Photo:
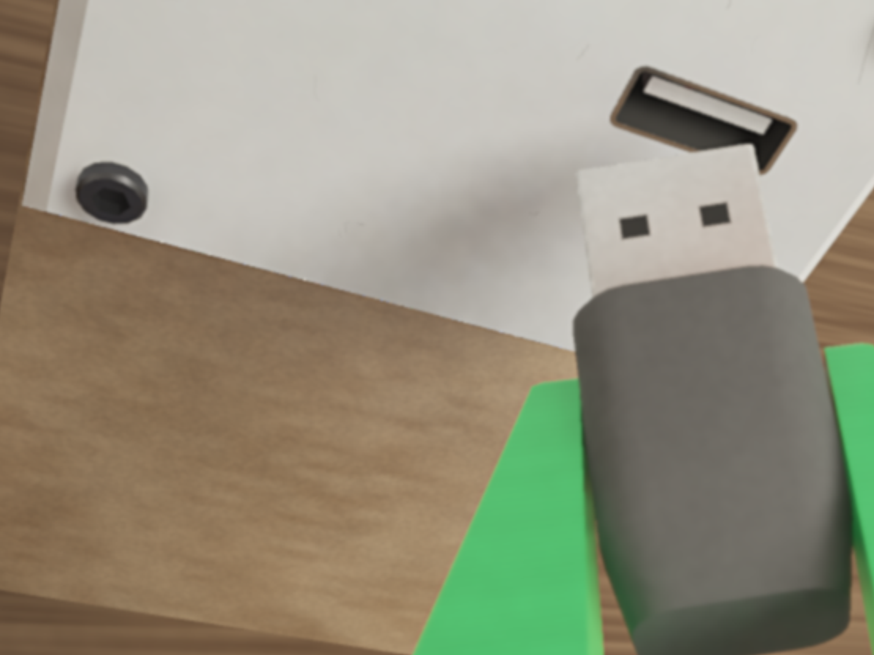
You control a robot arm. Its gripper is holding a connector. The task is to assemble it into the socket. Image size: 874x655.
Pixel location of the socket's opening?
(704, 122)
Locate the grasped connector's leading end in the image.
(666, 177)
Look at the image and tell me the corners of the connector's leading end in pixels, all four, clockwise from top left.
(574, 168), (752, 141), (754, 187), (583, 213)
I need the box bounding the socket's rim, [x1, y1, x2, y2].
[613, 68, 794, 172]
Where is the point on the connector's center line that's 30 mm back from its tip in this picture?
(731, 564)
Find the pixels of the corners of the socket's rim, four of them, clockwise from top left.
(641, 68), (794, 124), (762, 172), (613, 120)
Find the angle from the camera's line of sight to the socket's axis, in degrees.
39°
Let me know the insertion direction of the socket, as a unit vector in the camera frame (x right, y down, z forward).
[-0.11, -0.83, 0.55]
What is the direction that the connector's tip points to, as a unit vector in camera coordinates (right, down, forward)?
[-0.14, -0.89, 0.44]
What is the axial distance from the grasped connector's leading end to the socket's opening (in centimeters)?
0.68 cm
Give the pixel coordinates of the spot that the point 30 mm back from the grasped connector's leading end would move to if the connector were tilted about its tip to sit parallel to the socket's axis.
(715, 533)
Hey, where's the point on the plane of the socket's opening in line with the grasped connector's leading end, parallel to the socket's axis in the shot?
(657, 112)
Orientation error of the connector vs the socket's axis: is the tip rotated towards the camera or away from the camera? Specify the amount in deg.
Towards, 7°
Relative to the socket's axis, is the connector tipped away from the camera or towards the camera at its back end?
Away
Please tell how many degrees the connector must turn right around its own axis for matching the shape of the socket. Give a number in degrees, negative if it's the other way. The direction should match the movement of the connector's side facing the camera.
32
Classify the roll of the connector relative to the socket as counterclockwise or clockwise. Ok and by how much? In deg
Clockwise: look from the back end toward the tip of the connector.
Counterclockwise, 32°
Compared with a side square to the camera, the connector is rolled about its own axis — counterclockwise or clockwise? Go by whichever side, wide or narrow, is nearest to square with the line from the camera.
Clockwise
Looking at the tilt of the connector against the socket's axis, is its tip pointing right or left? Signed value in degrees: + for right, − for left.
-1
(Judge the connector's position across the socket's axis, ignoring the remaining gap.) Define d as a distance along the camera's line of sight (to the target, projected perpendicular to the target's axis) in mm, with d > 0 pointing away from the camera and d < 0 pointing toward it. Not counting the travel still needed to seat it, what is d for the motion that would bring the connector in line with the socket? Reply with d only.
1.5
